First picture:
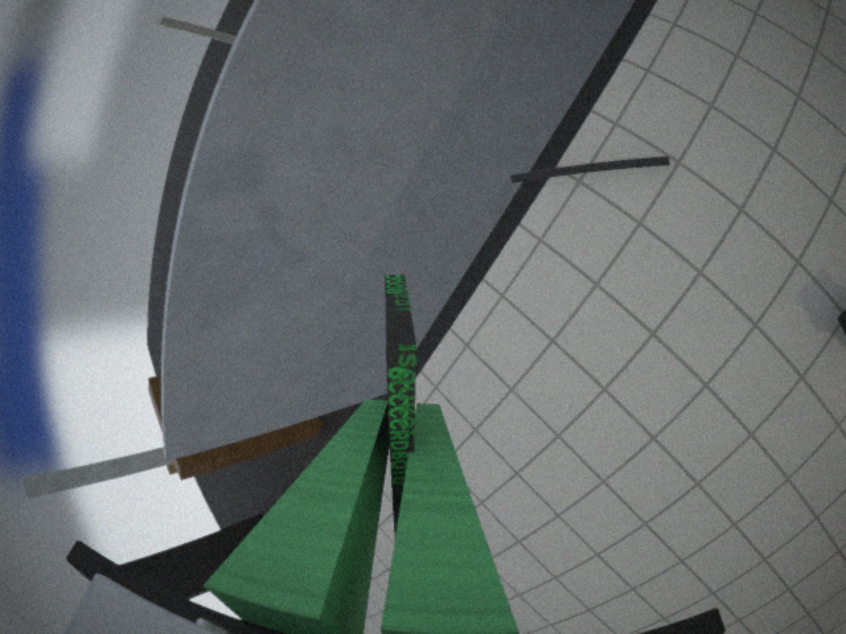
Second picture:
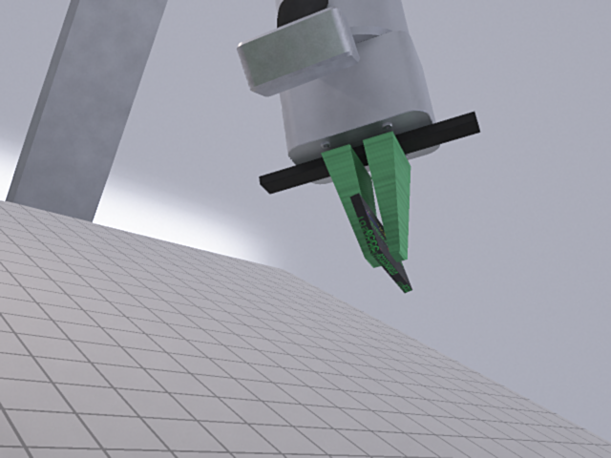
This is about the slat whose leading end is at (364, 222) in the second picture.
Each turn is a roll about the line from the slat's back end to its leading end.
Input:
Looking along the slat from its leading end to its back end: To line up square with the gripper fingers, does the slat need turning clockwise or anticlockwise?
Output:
clockwise
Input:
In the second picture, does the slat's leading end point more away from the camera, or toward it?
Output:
toward
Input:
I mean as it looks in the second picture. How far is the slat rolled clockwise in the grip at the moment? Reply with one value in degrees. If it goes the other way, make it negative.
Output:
-9
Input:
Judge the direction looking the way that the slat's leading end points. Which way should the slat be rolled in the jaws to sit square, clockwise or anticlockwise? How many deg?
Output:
anticlockwise, 9°
